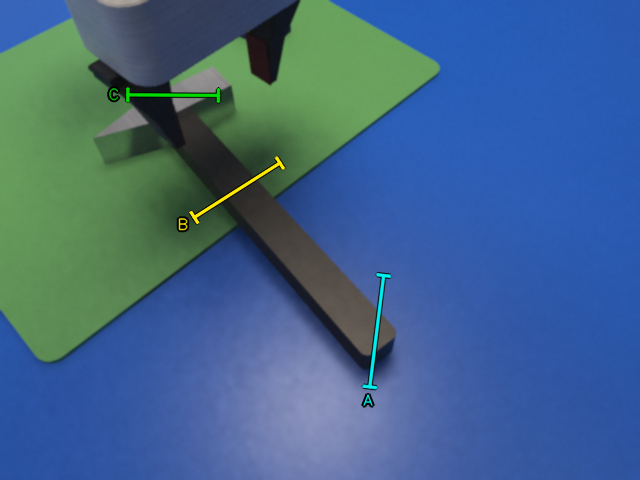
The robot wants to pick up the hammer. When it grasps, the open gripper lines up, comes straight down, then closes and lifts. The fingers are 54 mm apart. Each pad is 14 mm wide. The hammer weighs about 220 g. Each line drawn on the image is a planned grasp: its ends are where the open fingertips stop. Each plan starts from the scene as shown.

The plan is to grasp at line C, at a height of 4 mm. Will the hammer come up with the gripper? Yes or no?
No

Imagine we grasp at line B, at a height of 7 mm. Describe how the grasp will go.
It's held firmly, and lifts cleanly.
